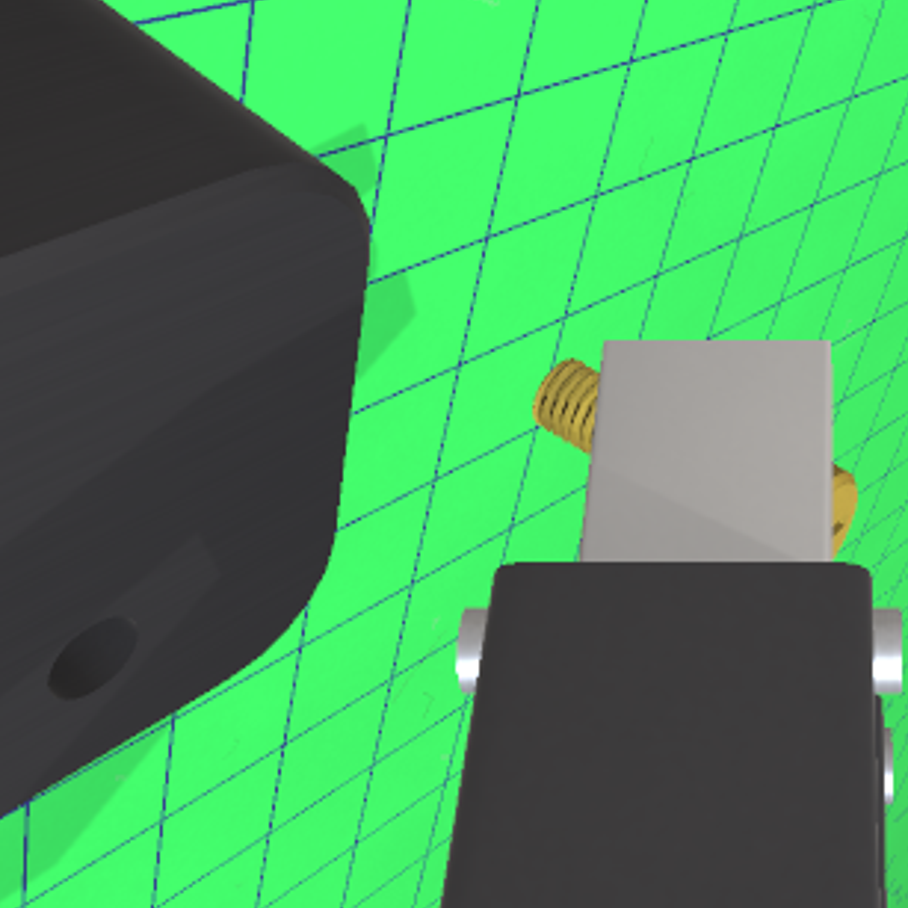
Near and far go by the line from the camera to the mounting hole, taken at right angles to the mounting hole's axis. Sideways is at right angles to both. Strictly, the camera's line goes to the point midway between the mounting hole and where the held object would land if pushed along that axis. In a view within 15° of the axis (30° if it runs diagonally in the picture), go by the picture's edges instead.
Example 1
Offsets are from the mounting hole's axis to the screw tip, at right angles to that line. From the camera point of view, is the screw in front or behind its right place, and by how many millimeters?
Behind, 20.5 mm

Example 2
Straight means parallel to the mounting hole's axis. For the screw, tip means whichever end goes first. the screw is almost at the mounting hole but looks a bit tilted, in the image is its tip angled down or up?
its tip is angled down.

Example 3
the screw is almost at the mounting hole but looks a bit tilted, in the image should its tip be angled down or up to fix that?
its tip should be angled up.

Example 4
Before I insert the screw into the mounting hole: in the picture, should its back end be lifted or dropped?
Dropped

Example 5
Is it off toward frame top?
Yes
